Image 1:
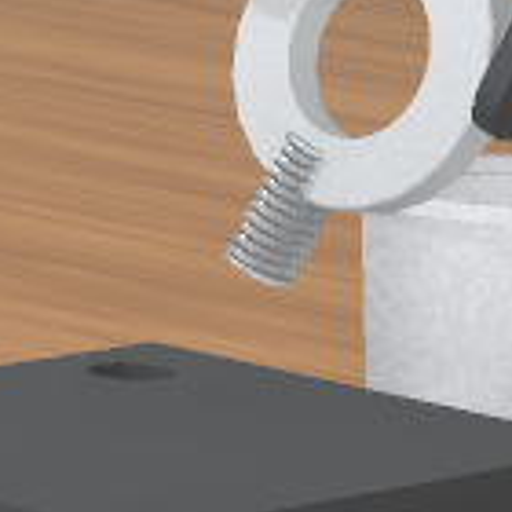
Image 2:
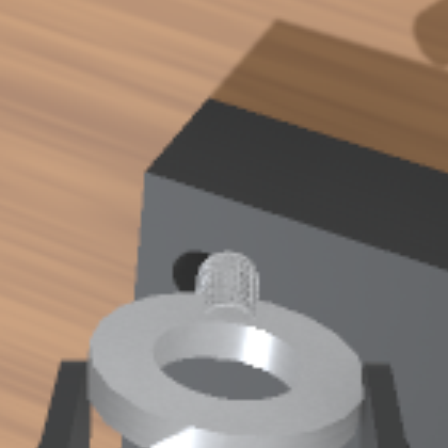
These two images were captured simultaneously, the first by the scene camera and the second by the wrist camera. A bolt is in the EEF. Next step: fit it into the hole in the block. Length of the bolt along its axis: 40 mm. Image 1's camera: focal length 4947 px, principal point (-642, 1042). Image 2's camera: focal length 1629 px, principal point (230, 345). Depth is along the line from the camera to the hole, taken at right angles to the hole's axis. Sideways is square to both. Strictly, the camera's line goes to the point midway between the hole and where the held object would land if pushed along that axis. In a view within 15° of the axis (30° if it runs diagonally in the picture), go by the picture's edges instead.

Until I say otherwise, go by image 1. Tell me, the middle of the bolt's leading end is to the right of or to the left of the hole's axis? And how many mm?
11.9 mm right
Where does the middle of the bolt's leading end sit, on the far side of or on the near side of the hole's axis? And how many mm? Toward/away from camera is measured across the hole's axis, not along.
3.2 mm to the far side
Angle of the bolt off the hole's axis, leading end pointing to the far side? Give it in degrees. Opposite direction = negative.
5
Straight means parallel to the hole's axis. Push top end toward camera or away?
away
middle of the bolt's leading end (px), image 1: (257, 270)
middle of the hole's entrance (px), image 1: (131, 371)
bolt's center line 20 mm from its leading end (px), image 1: (350, 95)
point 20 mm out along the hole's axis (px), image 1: (146, 176)
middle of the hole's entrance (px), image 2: (202, 279)
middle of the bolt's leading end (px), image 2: (227, 278)
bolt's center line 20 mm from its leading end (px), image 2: (226, 357)
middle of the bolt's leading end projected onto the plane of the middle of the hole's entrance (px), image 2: (258, 235)
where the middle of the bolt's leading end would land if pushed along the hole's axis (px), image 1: (248, 372)
